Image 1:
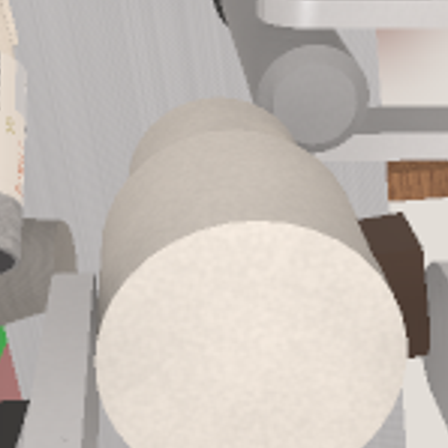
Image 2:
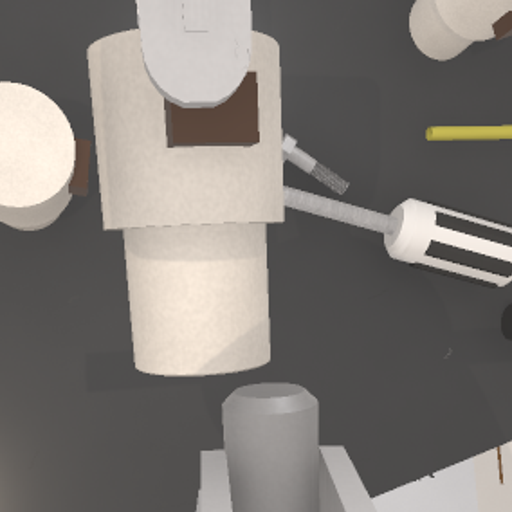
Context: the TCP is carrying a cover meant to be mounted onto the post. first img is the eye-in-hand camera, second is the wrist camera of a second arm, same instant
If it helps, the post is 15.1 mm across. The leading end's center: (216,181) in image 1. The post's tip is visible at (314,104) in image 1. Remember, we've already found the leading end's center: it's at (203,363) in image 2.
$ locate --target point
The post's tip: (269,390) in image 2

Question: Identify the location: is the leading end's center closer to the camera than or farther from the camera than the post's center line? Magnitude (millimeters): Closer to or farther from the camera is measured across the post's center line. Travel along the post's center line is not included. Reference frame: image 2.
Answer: Farther, 12.2 mm
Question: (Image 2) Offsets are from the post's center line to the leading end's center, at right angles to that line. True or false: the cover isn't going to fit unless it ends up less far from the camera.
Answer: True
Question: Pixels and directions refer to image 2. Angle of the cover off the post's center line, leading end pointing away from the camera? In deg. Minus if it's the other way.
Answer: 0
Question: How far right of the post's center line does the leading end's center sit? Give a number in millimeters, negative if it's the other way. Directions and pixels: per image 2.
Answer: -10.6
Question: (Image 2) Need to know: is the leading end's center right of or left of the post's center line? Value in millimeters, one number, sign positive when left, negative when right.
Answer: 10.6
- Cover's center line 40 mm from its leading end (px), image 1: (243,321)
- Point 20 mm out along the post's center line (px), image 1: (340,155)
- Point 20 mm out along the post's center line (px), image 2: (264,259)
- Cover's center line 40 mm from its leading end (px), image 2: (187,112)
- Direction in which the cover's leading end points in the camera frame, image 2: [0.04, 0.96, 0.26]
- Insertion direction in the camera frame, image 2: [0.04, 0.96, 0.26]
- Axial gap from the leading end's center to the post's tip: 2.7 mm
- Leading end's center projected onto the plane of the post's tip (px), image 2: (204,378)
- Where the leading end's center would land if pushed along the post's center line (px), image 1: (214,173)
